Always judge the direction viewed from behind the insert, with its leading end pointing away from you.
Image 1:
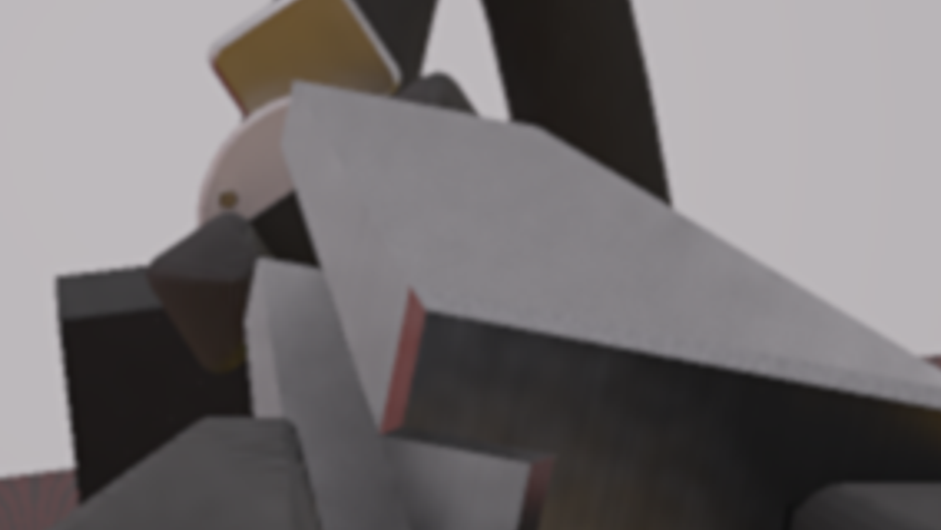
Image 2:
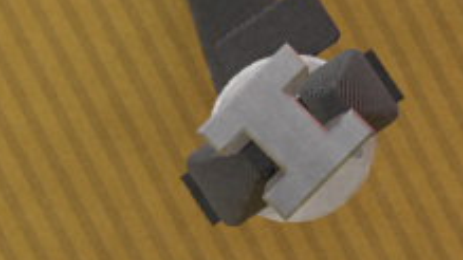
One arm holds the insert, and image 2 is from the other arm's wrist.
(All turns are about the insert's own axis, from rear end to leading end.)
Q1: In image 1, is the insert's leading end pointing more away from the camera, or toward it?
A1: Away

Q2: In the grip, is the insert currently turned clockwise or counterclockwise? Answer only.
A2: Clockwise

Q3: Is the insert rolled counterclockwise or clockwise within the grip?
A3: Clockwise
